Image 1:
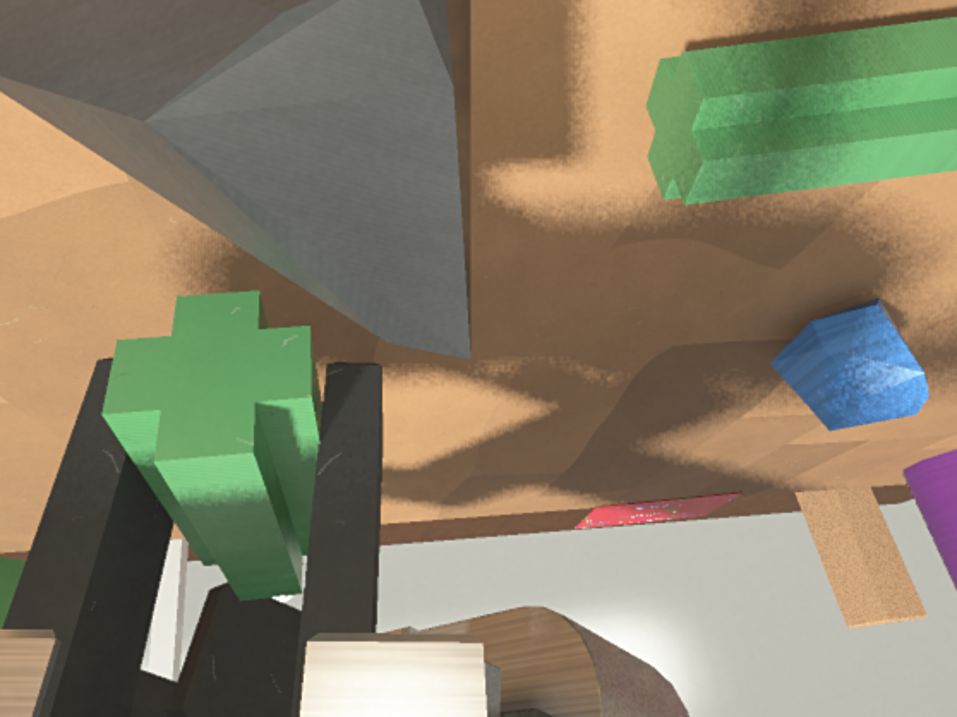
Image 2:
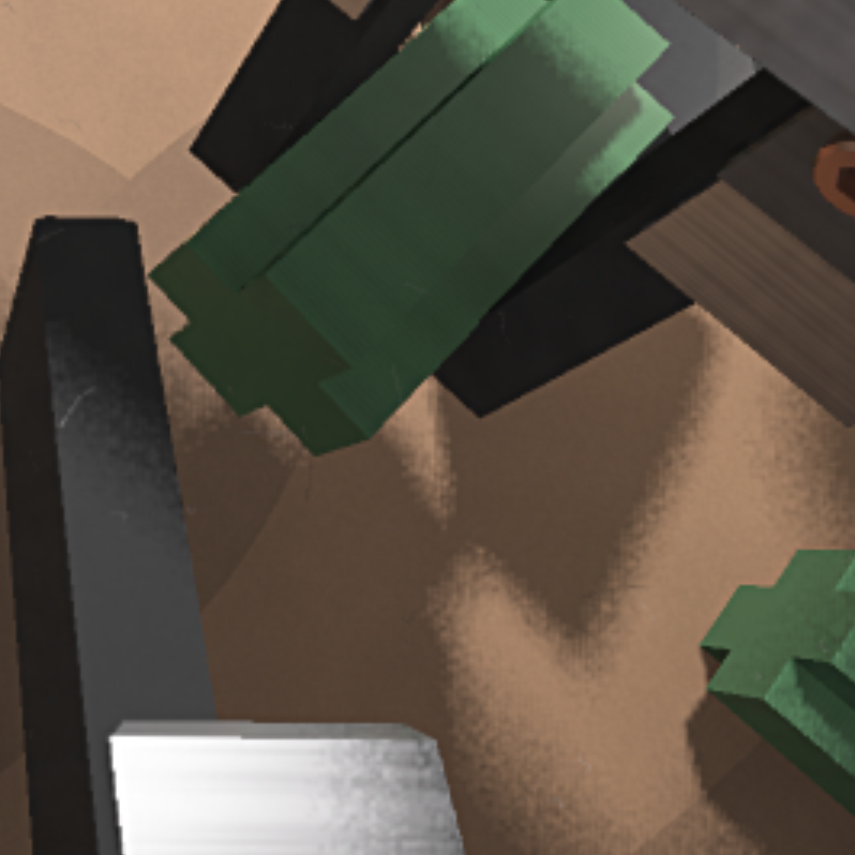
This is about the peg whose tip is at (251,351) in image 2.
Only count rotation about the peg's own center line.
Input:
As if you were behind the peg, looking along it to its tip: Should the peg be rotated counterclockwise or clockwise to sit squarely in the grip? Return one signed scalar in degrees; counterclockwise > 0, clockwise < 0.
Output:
-7
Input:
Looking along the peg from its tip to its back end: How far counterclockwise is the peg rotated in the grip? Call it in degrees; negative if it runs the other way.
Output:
-7
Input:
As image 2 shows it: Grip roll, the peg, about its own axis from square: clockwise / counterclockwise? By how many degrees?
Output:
clockwise, 7 degrees
